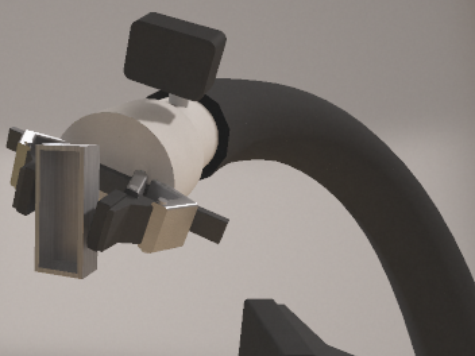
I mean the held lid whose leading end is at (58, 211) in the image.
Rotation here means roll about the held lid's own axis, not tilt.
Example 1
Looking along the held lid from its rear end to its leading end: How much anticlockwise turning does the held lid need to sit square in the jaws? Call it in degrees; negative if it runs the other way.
19

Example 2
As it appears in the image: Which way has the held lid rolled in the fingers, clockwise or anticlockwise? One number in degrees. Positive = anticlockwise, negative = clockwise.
19

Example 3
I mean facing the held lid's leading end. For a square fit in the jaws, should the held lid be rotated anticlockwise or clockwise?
clockwise
